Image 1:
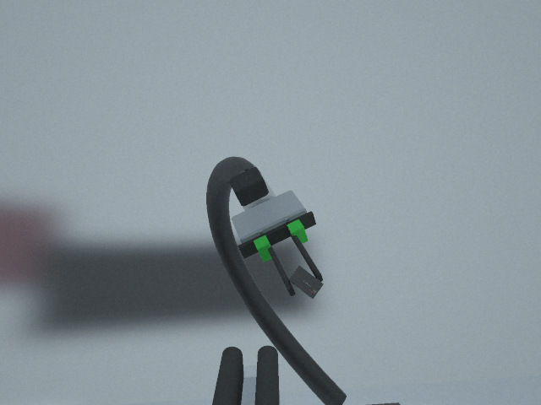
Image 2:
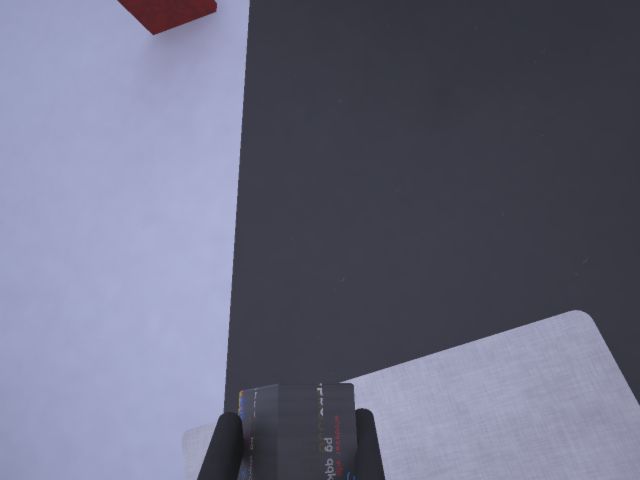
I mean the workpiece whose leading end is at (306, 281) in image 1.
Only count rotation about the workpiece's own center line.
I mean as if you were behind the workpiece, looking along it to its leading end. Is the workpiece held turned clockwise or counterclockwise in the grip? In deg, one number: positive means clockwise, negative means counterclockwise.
+27
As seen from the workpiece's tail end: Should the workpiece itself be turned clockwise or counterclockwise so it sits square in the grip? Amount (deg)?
Counterclockwise, 27°
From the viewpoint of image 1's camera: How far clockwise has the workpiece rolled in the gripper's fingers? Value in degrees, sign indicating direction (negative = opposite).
-27
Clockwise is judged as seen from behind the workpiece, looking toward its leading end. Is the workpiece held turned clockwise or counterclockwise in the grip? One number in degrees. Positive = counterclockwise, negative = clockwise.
-27
